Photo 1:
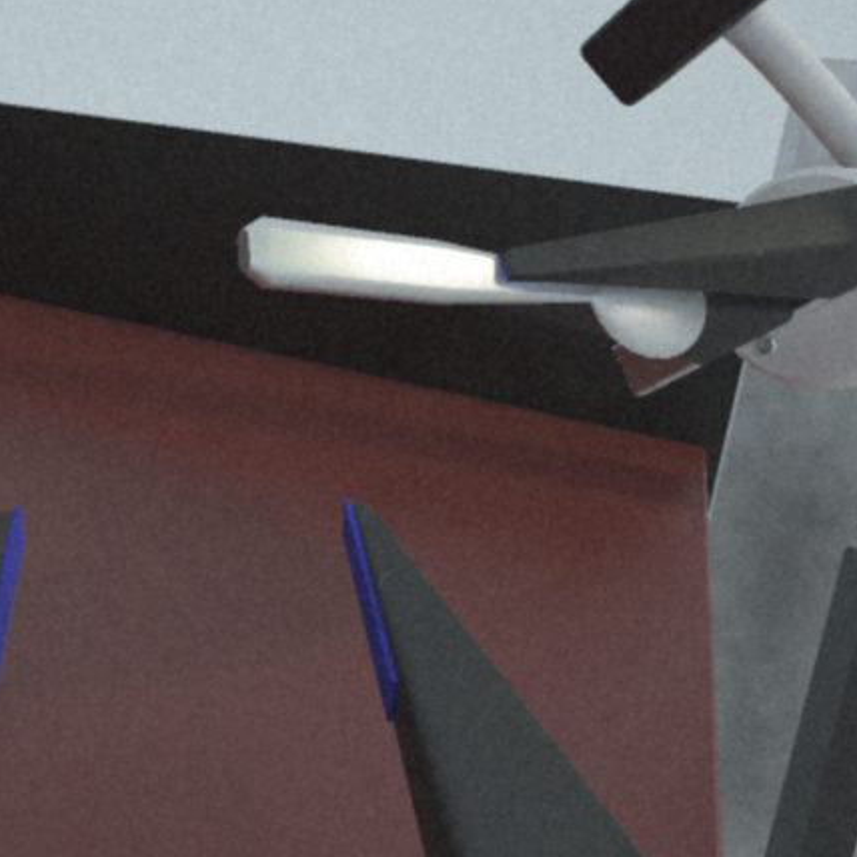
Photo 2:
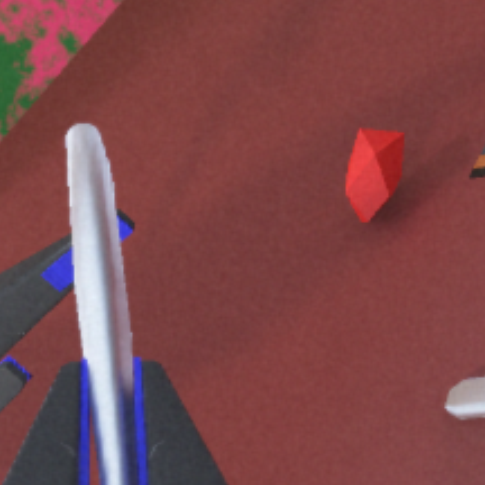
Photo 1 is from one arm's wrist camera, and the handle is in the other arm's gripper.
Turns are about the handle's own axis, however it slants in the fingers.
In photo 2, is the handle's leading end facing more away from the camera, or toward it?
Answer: Away
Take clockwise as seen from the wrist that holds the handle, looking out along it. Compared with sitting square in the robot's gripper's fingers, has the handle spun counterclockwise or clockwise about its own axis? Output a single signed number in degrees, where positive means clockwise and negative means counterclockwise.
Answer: -15
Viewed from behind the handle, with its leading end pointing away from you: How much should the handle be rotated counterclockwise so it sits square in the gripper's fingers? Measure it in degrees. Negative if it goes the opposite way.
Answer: -15
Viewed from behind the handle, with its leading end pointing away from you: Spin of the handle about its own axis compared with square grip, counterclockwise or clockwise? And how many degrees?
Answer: 15° counterclockwise
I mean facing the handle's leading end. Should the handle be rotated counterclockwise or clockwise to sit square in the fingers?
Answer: Counterclockwise
